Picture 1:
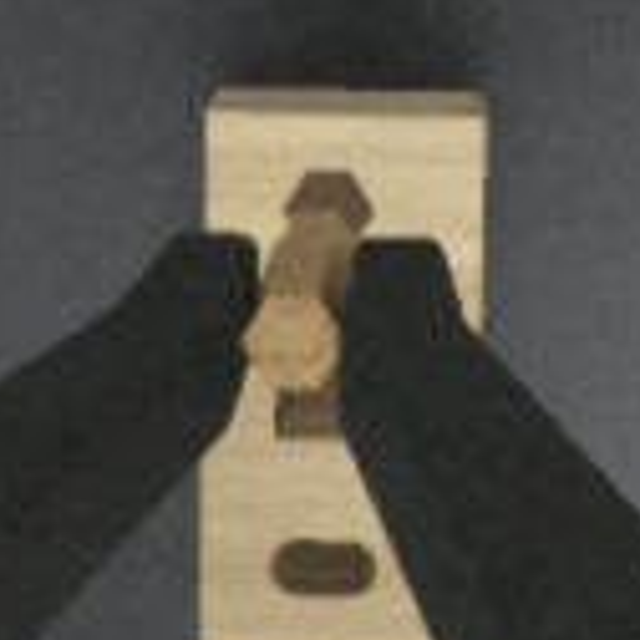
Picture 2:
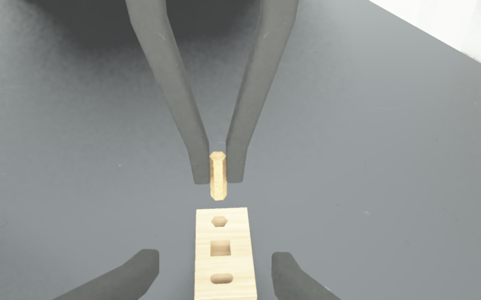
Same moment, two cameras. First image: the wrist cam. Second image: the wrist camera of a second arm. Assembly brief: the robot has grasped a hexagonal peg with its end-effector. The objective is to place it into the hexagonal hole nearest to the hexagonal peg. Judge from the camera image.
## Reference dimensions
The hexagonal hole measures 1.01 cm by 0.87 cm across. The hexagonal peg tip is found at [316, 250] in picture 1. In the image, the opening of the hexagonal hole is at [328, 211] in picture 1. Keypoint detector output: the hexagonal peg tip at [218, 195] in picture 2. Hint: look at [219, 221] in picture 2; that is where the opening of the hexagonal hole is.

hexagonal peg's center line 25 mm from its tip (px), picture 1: [294, 335]
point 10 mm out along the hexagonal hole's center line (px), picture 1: [322, 237]
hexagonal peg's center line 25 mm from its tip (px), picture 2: [217, 159]
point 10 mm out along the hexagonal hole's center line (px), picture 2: [219, 208]
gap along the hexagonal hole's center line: 18.9 mm
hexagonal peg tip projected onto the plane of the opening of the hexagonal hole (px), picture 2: [219, 219]
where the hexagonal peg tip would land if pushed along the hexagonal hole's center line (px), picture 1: [329, 199]
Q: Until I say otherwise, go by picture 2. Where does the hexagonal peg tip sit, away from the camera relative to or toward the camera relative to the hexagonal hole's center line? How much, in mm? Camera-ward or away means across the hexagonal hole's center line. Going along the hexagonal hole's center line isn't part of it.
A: away, 1.3 mm
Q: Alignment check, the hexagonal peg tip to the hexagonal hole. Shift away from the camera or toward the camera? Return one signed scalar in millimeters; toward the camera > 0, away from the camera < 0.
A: 1.3
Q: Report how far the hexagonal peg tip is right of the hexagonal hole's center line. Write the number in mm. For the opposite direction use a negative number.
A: 0.1
